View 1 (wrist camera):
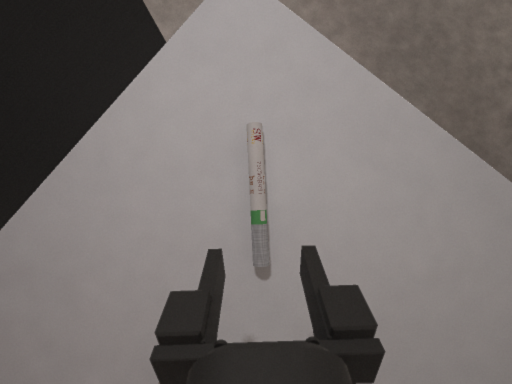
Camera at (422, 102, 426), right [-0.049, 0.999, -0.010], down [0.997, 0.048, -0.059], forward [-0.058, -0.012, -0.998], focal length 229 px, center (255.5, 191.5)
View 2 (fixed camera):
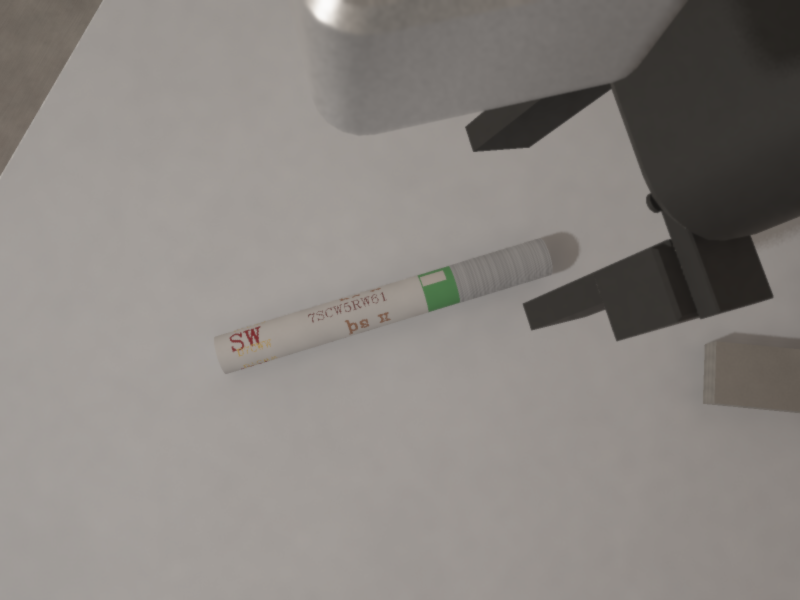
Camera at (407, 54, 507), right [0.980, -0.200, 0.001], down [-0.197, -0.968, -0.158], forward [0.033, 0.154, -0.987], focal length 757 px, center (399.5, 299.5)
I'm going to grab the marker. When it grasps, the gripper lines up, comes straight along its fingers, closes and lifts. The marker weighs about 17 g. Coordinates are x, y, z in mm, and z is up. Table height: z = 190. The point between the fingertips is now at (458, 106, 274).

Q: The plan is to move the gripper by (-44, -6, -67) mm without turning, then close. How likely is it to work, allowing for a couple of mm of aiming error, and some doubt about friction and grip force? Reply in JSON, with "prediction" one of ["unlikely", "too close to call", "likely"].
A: {"prediction": "too close to call"}

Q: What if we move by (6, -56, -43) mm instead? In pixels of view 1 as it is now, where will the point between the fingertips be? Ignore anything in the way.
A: (194, 252)

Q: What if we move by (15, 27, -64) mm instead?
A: (289, 262)

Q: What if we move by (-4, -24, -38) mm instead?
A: (231, 243)

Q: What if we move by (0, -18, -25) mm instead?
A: (237, 251)

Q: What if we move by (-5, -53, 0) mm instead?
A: (182, 249)

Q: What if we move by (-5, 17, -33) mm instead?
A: (283, 246)

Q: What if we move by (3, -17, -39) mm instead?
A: (240, 251)
